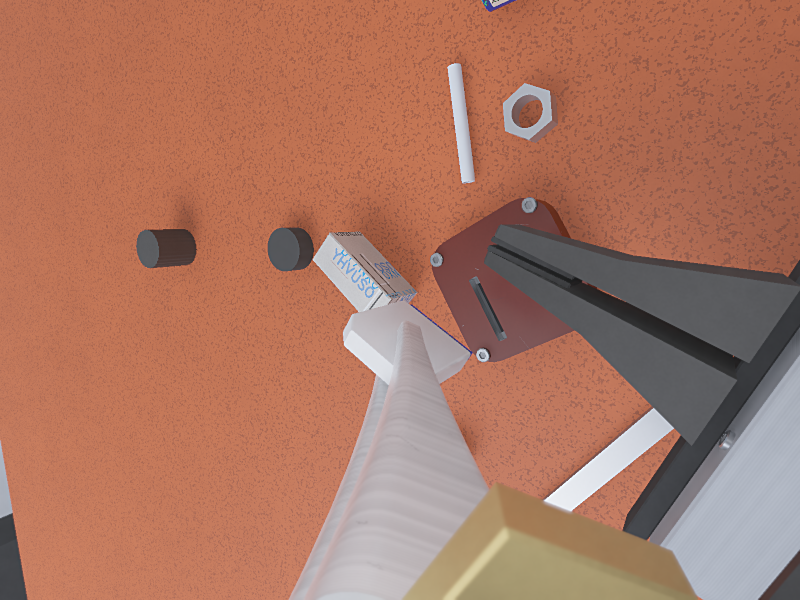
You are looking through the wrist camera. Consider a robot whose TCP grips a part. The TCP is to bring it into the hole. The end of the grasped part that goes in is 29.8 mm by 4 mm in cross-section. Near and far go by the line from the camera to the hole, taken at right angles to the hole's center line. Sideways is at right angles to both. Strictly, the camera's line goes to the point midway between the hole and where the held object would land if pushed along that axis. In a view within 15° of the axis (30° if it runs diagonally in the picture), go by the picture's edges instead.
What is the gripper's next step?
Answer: Twist the part 29° clockwise, as seen from its rear end. Move the part 0.8 mm up in the image and 3.8 mm towards the camera. Then guide it straight in.
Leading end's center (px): [438, 331]
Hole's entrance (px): [487, 308]
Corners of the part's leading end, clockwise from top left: [411, 303], [473, 352], [467, 360], [406, 311]
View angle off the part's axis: 29°
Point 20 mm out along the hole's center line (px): [469, 316]
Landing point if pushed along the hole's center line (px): [481, 313]
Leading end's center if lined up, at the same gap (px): [446, 326]
